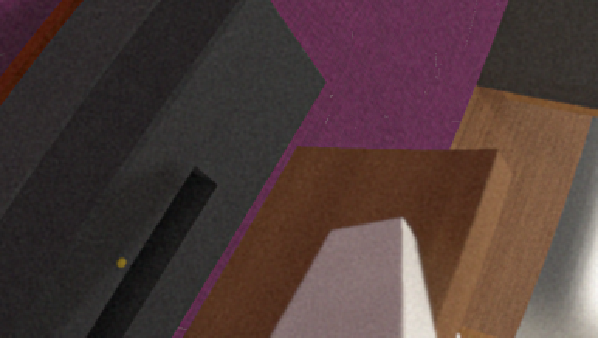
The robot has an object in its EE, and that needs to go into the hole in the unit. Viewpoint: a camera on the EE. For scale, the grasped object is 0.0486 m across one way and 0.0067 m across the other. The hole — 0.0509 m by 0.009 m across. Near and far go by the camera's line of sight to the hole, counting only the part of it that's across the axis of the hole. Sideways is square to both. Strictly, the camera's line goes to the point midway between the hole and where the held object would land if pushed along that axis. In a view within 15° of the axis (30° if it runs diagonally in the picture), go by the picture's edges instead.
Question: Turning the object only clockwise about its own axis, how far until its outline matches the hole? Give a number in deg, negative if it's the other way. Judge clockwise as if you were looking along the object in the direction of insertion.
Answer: -8.8
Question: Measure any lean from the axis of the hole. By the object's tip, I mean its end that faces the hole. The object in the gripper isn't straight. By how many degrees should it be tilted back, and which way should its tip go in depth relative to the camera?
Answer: 11.4°, tip toward the camera
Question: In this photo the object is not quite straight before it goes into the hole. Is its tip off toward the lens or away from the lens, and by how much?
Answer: Away from the lens, 11.4°
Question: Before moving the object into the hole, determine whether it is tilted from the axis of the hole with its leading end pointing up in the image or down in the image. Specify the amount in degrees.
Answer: down, 9.4°
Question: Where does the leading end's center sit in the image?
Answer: [244, 262]
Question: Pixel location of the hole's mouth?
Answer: [143, 275]
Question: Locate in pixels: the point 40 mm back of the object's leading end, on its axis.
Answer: [448, 301]
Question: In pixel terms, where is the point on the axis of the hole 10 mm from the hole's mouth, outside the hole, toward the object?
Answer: [174, 297]
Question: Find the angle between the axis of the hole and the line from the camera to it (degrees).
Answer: 46.0°
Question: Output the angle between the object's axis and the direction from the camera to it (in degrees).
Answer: 43.2°
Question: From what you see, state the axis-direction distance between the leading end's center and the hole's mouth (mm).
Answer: 24.8 mm
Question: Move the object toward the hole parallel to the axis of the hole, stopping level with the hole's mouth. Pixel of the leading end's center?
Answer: [157, 211]
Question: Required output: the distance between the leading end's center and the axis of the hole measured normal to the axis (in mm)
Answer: 14.3 mm
